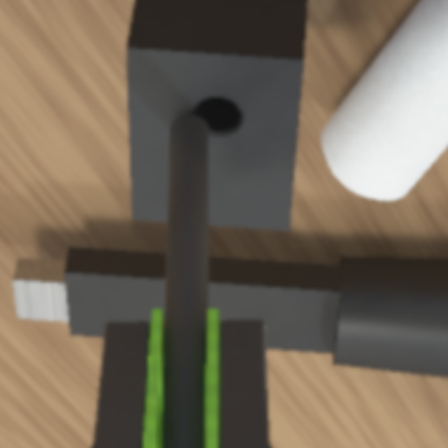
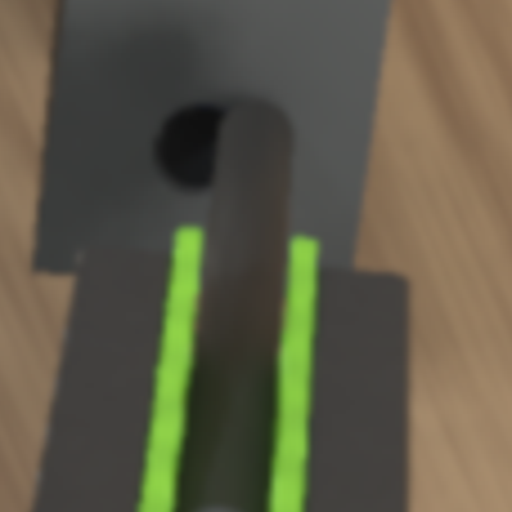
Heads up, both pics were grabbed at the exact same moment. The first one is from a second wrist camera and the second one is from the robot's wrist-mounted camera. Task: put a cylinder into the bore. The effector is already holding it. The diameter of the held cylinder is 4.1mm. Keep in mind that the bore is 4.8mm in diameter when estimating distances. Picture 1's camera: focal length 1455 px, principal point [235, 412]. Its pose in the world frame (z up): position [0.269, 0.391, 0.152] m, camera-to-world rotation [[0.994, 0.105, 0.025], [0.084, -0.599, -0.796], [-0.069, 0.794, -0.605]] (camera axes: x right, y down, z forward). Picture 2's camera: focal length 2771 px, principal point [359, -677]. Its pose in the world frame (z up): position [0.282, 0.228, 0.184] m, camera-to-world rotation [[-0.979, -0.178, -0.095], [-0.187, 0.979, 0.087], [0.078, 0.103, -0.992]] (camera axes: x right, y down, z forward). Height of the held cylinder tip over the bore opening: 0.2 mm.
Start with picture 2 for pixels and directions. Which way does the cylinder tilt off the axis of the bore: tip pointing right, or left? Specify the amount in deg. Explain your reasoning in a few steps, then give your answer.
Tip at [257, 132]
30 mm back along its center line: [233, 390]
If it were straight, that would be at [285, 395]
The difference has a component of 51.7 px left
At about 22.45 px/mm, that's 51.7 / 22.45 = 2.3 mm
Its rear end leans asin(2.3 / 30) = 4° that way, so its tip points right
Answer: right, 4°
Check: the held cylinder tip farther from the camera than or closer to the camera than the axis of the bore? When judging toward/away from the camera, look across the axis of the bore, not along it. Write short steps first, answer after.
Picture 2: tip at [257, 132], bore at [201, 149]
Picture 1: tip at [189, 126], bore at [217, 116]
Let g be the gap along the axis, d the offset away from picture 2's camera, and s the offset to the right in picture 2
s ≈ 3.1 mm
In picture 2 it looks -0.7 mm out along the axis: 0.39 g + 0.92 d - 0.02 s = -0.7
In picture 1 it looks 1.3 mm out along the axis: 0.66 g - 0.72 d + 0.2 s = 1.3
Solving: g = 0.2 mm, d = -0.8 mm
Answer: closer
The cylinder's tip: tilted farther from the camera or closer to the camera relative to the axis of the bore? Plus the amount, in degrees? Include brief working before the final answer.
If it were straight, the cylinder would be seen about 22° from end-on
It's seen about 22° from end-on
Its rear end leans 22 - 22 = 0°
Answer: 0°
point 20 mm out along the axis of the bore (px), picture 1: [201, 256]
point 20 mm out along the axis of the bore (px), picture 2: [210, 314]
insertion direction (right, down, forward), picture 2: [-0.08, -0.10, 0.99]
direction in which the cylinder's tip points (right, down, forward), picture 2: [0.00, -0.09, 1.00]
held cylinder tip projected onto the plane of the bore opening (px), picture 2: [257, 130]
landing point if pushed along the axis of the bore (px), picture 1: [189, 125]
